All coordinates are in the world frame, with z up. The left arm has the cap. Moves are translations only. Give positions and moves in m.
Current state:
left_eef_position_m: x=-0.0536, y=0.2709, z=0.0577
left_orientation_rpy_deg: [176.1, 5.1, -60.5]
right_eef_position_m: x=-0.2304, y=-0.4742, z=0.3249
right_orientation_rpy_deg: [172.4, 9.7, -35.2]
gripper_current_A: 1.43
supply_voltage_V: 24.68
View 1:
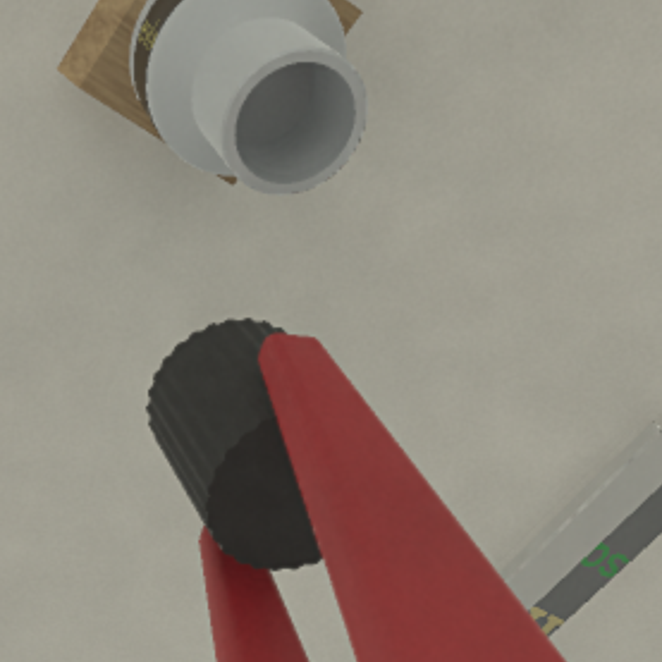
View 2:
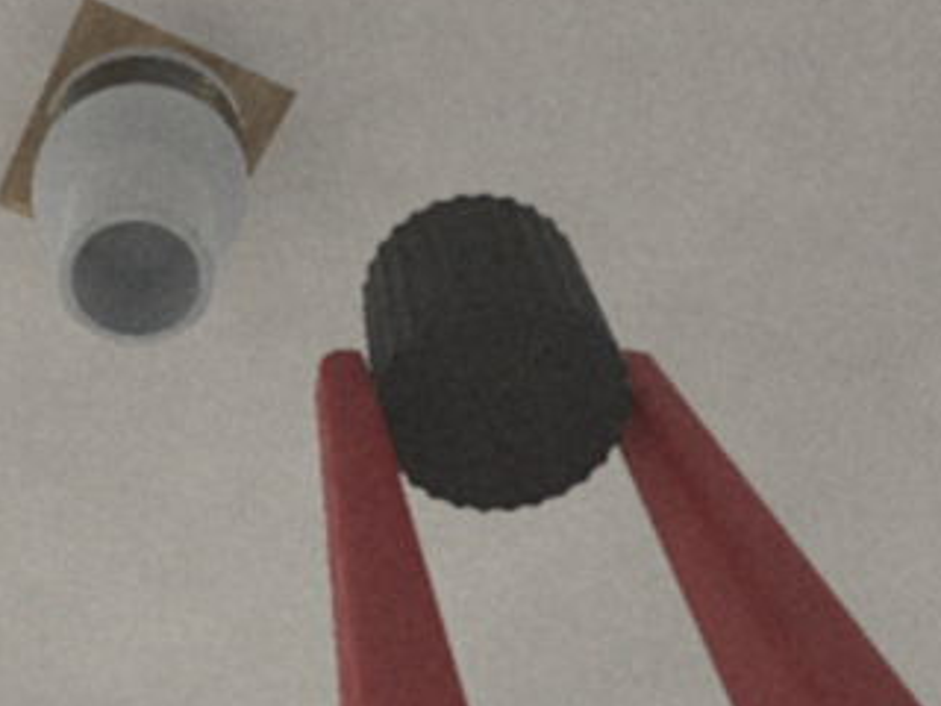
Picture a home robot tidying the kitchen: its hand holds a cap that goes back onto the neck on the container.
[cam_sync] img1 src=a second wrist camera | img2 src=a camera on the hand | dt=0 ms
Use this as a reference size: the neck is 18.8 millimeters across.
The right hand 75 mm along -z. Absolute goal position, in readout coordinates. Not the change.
x=-0.2304, y=-0.4742, z=0.2499
